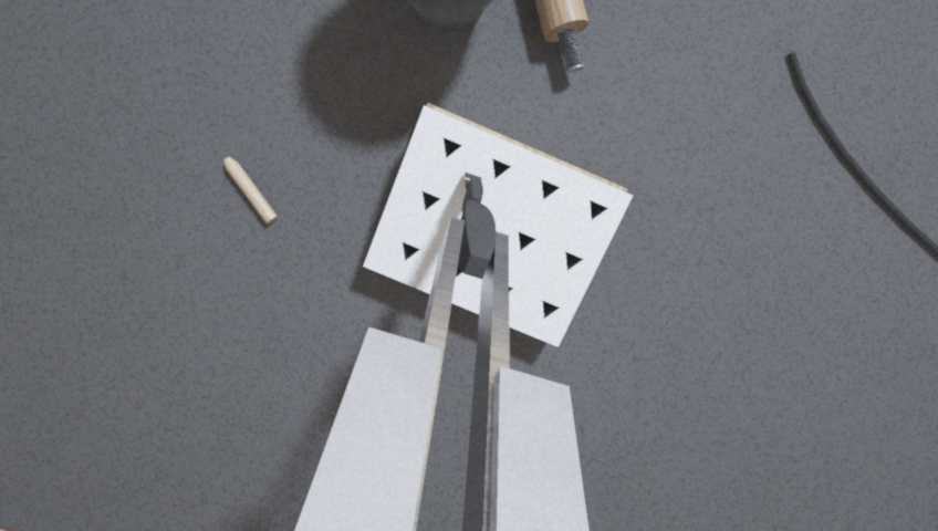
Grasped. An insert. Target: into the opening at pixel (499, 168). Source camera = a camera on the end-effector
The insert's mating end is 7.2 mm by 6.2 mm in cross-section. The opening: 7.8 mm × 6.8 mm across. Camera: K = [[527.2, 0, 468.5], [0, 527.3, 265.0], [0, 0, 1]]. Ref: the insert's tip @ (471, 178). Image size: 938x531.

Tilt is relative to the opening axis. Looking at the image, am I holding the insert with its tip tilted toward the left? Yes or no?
Yes

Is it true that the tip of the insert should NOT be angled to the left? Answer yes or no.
yes

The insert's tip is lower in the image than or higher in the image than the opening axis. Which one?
Lower

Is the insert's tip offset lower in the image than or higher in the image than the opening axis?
Lower

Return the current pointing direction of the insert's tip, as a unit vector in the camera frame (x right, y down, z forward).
[-0.01, -0.42, 0.91]

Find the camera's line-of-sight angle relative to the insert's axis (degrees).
15.8°

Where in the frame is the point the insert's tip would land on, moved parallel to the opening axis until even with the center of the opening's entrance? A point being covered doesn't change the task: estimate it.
(471, 178)

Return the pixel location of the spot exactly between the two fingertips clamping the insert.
(474, 241)

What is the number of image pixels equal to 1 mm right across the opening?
2.5

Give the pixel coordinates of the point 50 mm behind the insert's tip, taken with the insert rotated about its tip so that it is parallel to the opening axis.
(463, 190)

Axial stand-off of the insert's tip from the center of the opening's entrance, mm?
Can't tell exactly when looking along the axis: about 0 to 5 mm. A side view would help.

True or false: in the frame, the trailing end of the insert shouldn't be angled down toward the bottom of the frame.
True
